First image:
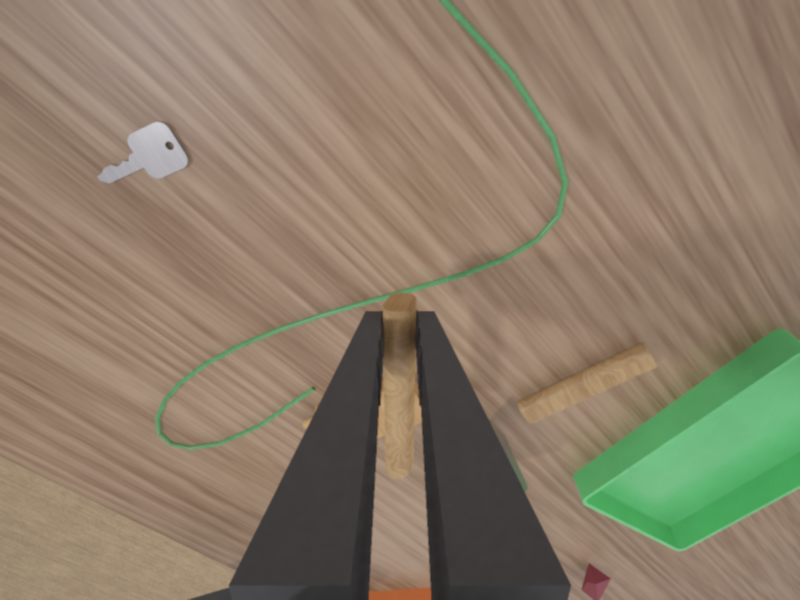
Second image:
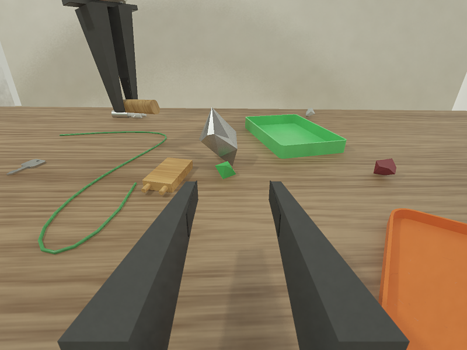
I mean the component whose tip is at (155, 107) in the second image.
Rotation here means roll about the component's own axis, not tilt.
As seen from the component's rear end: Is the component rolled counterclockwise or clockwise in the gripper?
Clockwise
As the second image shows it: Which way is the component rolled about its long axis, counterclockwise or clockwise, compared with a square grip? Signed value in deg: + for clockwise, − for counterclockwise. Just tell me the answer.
-15
